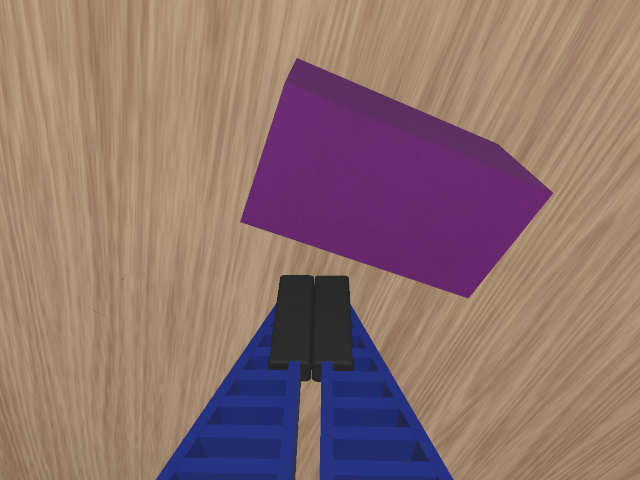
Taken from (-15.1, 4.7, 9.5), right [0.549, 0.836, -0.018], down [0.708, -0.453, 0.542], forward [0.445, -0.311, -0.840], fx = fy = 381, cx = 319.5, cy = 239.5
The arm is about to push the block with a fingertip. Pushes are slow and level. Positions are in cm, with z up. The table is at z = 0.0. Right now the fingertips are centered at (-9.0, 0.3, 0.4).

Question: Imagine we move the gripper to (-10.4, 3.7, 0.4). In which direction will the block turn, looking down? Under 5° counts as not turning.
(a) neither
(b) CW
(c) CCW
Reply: c

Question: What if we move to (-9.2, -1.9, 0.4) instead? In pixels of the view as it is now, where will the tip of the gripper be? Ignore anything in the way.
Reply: (253, 309)

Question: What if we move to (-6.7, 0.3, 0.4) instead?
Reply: (353, 330)

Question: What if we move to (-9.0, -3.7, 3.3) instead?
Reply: (191, 410)
